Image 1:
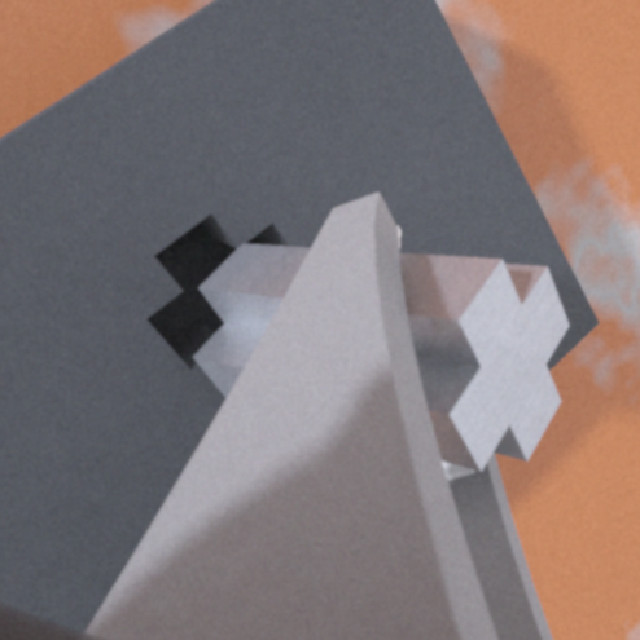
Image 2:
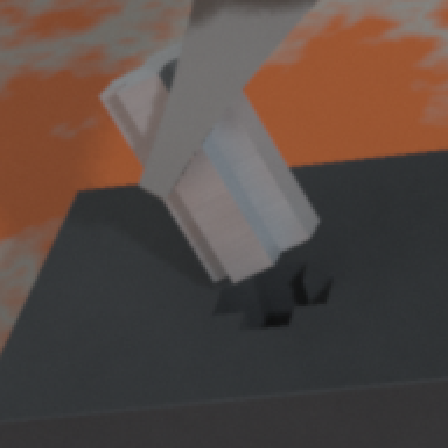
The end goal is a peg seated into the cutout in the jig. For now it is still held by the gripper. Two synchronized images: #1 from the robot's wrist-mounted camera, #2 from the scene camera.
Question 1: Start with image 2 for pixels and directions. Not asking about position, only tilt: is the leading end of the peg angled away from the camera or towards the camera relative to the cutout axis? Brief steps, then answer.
If it were straight, the peg would be seen about 60° from end-on
It's seen about 76° from end-on
Its tail end leans 76 - 60 = 16° away from the camera, so its leading end points towards the camera
Final answer: towards
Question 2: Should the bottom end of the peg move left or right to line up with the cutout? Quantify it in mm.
left, 1.2 mm
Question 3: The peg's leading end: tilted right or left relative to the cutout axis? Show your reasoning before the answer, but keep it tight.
Leading end at (267,251)
30 mm back along its center line: (196,134)
If it were straight, that would be at (233,132)
The difference has a component of 36.8 px left
At about 4.76 px/mm, that's 36.8 / 4.76 = 7.7 mm
Its tail end leans asin(7.7 / 30) = 15° that way, so its leading end points right
Final answer: right
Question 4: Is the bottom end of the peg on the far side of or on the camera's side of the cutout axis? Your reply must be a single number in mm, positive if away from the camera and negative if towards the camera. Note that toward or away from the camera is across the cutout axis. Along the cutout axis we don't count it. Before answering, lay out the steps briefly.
Image 2: leading end at (267,251), cutout at (273,295)
Image 1: leading end at (262,324), cutout at (232,295)
Let g be the gap along the axis, d the offset away from image 2's camera, and s the offset to the right in image 2
s ≈ 1.2 mm
In image 2 it looks 9.6 mm out along the axis: 0.86 g + 0.52 d = 9.6
In image 1 it looks 6.4 mm out along the axis: 0.31 g + 0.95 d - 0.01 s = 6.4
Solving: g = 8.8 mm, d = 3.9 mm
Final answer: +3.9
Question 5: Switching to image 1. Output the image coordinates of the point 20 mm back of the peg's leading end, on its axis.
(352,338)
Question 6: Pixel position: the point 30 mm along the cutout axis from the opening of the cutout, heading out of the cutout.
(293,334)
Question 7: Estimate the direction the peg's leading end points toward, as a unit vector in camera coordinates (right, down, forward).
[-0.78, -0.10, 0.62]
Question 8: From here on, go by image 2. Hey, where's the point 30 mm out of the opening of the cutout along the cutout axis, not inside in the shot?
(240,178)
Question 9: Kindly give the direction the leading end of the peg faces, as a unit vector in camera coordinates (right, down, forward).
[0.46, 0.82, 0.32]
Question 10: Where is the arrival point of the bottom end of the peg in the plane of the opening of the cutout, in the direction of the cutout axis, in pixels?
(276,285)
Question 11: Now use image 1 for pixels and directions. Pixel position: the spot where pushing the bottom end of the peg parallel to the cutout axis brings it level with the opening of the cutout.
(246,313)
